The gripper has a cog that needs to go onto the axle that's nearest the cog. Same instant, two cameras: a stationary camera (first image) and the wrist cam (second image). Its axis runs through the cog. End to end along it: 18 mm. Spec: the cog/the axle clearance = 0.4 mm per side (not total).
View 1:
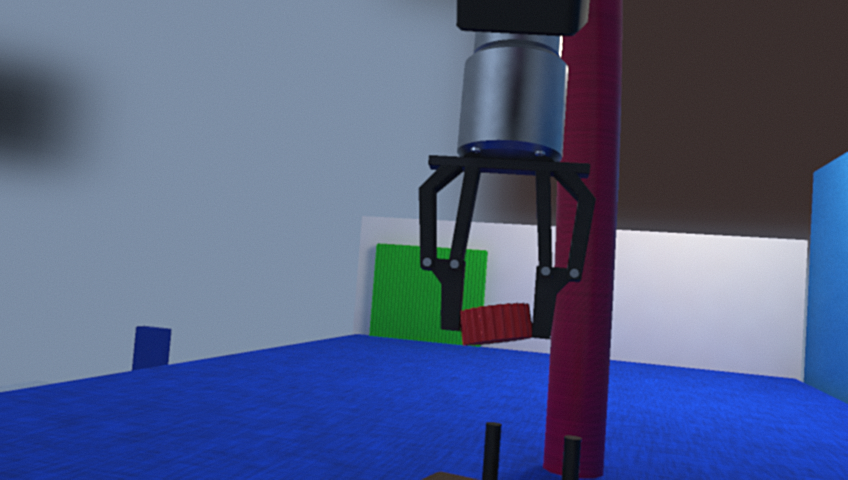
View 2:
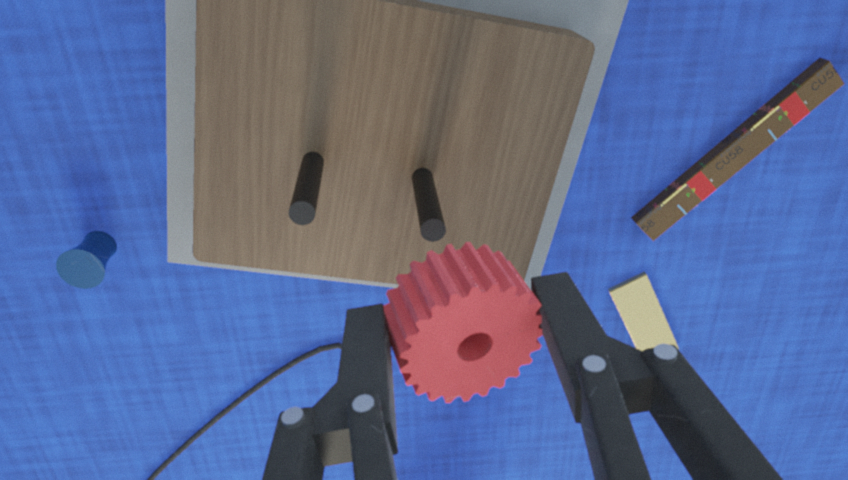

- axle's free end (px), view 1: [493, 423]
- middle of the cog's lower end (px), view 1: [498, 341]
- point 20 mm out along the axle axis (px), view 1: [496, 386]
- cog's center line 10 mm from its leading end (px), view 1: [495, 322]
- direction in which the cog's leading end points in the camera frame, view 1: [0.10, 0.97, -0.21]
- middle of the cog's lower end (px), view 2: [450, 302]
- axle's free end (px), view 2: [433, 230]
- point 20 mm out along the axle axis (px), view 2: [439, 260]
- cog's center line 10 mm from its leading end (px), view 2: [463, 326]
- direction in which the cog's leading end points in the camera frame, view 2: [-0.30, -0.54, 0.79]
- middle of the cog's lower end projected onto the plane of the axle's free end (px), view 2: [434, 227]
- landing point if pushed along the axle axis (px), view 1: [492, 423]
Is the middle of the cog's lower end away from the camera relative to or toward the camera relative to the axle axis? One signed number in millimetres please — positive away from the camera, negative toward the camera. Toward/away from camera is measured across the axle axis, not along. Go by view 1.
-1.0
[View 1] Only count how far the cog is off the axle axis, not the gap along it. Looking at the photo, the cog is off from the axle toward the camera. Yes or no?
Yes
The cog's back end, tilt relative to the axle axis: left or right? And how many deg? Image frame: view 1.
left, 11.3°
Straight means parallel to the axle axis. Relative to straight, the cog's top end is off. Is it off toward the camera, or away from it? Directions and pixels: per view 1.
away
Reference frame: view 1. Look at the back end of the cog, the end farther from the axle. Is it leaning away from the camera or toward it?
Away
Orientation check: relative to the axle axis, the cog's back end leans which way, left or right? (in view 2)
right
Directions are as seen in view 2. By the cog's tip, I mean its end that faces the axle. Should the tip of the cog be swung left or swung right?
It should be swung right.
